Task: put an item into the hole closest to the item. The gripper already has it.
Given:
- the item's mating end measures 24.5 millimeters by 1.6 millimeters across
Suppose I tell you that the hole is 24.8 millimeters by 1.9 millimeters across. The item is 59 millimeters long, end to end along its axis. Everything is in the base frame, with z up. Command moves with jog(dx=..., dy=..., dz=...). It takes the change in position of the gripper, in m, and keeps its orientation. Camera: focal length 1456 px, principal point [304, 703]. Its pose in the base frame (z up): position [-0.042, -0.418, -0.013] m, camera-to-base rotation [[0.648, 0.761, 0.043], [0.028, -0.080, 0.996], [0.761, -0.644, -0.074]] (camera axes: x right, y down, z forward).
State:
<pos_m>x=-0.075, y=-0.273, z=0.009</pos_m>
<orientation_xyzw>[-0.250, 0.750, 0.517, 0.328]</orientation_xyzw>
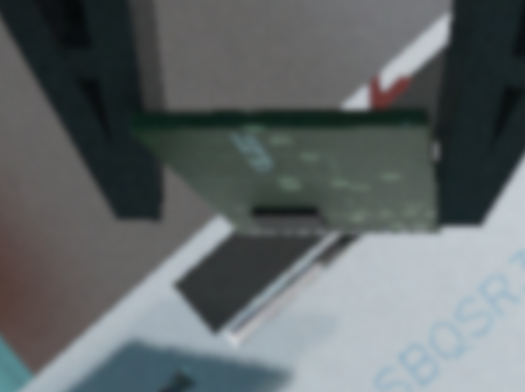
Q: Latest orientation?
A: [-0.250, 0.750, 0.517, 0.328]
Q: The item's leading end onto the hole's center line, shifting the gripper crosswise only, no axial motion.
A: jog(dx=0.000, dy=0.000, dz=-0.005)
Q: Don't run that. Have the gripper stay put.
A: jog(dx=0.000, dy=0.000, dz=0.000)
